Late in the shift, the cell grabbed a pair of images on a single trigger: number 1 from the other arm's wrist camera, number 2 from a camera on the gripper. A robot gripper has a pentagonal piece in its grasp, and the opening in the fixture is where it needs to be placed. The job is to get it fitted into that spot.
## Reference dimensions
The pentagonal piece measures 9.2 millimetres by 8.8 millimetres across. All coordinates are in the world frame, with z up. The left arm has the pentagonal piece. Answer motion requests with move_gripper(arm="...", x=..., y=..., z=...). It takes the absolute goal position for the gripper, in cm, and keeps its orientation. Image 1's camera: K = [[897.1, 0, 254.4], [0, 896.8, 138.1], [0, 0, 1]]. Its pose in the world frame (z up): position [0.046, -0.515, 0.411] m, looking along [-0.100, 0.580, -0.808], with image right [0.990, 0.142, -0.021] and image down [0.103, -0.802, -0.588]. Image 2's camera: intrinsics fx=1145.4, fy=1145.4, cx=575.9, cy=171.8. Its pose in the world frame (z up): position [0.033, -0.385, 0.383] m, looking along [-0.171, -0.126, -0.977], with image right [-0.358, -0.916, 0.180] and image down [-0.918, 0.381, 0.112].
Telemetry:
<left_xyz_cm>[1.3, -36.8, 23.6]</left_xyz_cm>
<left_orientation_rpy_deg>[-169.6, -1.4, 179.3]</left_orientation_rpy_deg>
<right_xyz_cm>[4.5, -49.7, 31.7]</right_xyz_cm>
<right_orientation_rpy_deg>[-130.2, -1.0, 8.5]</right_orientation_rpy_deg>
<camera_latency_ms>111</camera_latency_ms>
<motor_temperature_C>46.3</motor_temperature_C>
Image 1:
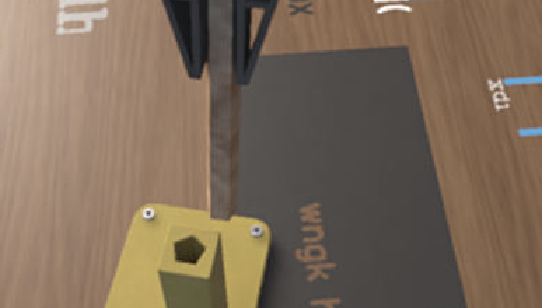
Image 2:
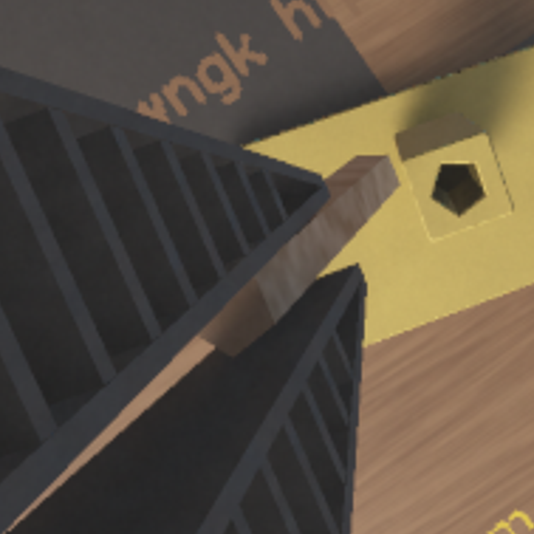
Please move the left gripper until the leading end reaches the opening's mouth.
move_gripper(arm="left", x=0.5, y=-38.1, z=23.3)
